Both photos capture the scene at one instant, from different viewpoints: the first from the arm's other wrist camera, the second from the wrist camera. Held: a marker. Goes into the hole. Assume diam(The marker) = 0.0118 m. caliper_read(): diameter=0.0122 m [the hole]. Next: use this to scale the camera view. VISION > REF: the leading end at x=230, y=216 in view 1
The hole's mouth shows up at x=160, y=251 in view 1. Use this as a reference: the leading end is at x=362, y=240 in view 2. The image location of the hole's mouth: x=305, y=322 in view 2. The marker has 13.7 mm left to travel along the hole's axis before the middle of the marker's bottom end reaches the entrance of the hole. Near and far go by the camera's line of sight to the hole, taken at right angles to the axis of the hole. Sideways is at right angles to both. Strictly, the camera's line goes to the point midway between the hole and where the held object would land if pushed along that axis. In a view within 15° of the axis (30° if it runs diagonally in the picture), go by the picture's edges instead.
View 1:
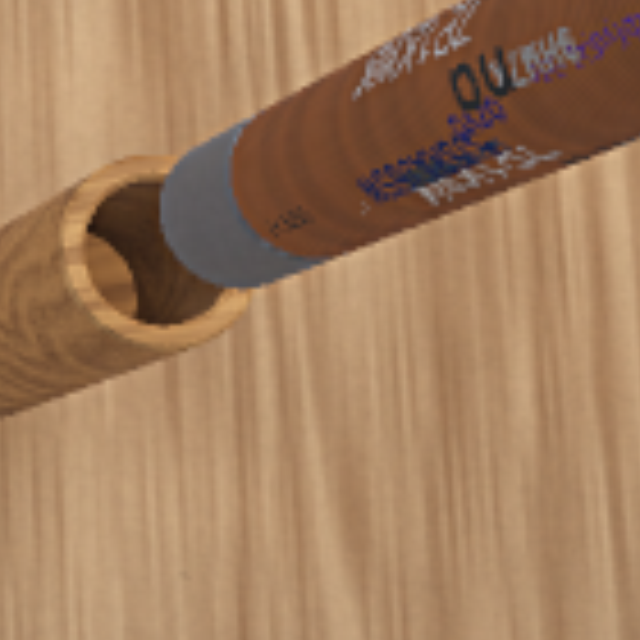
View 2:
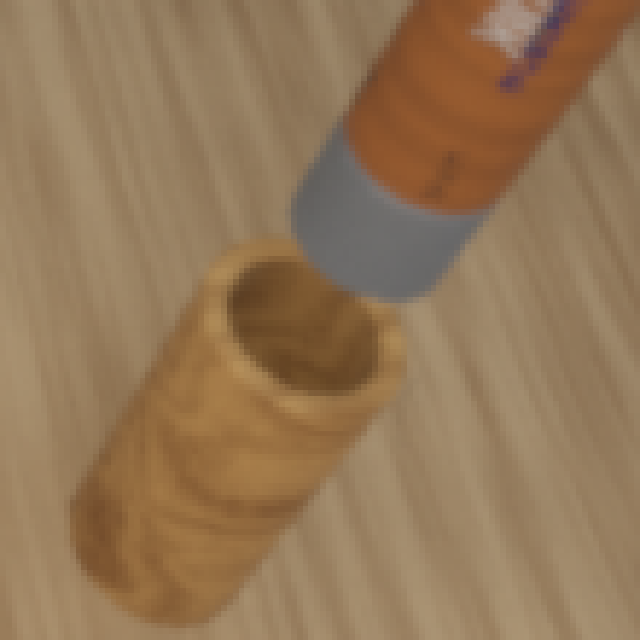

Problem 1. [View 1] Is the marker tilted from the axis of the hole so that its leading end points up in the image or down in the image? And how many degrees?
0°
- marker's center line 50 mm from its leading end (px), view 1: x=597, y=44
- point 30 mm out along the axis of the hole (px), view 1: x=328, y=171
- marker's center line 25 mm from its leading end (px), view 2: x=485, y=60
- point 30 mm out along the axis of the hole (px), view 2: x=439, y=126
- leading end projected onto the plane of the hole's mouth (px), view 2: x=305, y=323
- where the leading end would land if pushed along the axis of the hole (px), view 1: x=160, y=249
